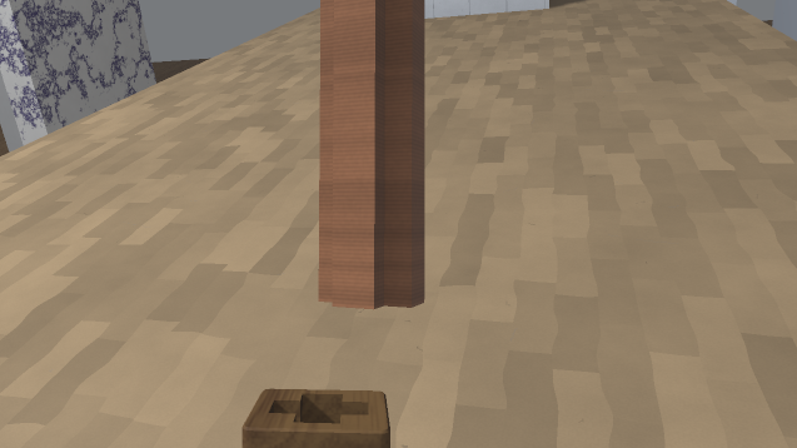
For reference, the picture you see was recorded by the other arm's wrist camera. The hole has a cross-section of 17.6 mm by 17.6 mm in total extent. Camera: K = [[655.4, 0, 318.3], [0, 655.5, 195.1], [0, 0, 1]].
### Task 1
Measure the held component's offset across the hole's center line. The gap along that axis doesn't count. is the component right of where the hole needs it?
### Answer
yes
